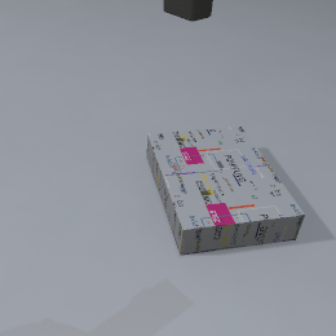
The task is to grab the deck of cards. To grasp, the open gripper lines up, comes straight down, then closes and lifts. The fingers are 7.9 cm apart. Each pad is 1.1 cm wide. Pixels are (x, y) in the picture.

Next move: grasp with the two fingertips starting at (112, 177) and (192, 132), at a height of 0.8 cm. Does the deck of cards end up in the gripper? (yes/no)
no
